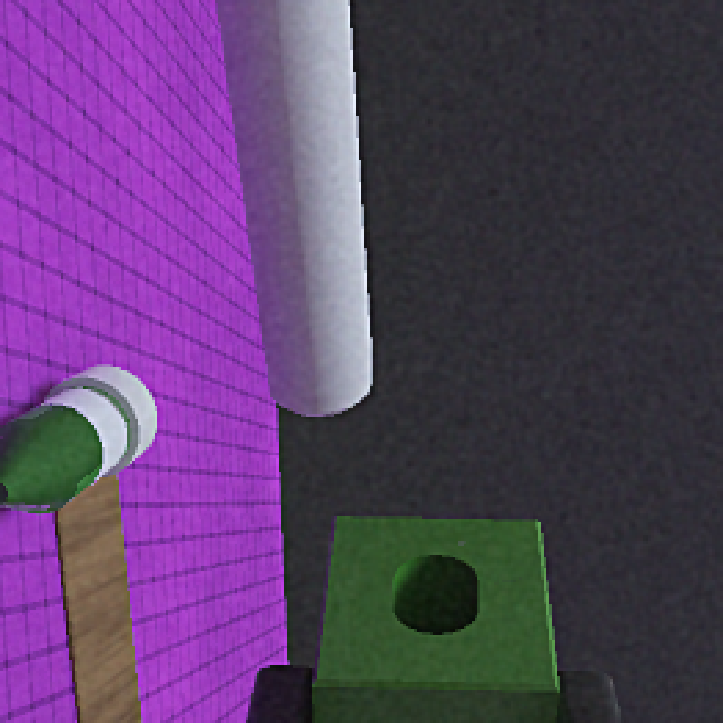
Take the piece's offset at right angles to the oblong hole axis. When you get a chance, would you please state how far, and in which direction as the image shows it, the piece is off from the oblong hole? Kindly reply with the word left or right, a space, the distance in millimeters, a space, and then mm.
left 8.5 mm
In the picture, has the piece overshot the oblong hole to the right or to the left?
It has overshot to the left.
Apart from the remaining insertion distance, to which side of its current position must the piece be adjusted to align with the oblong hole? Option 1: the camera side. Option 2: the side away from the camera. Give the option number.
2
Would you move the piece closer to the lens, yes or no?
No
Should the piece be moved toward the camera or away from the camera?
away from the camera
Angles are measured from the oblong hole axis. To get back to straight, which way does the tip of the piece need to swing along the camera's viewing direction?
Toward the camera
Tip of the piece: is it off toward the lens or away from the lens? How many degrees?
Away from the lens, 3°
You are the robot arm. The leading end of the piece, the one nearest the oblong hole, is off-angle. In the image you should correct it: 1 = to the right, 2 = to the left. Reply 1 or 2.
2
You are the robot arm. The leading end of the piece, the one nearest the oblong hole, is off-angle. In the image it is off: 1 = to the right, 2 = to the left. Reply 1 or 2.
1
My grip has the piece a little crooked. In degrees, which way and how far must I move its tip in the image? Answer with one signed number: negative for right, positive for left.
2°
